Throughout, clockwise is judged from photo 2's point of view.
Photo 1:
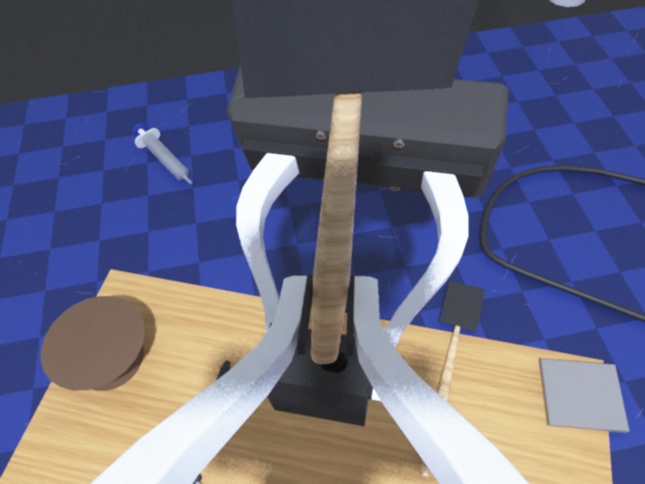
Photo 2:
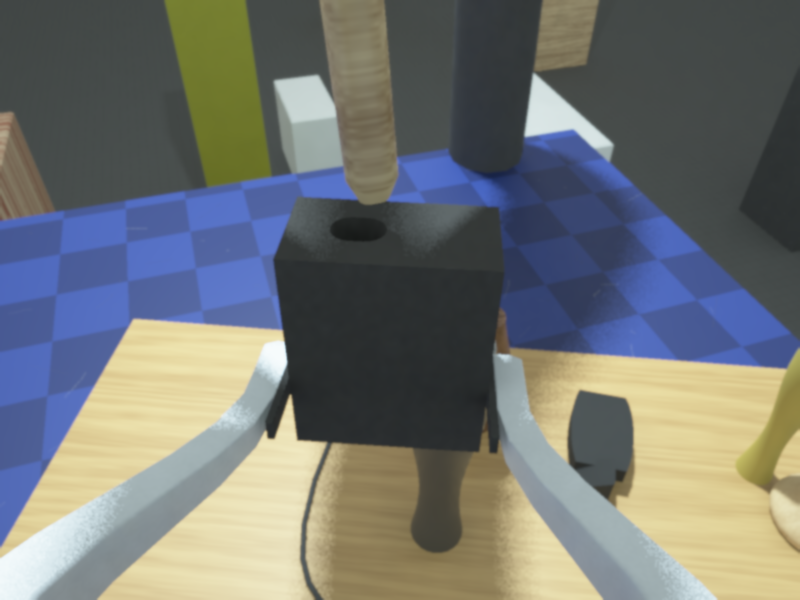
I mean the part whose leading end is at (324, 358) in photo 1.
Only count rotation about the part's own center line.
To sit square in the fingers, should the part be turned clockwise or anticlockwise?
Clockwise
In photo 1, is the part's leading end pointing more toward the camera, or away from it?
Away
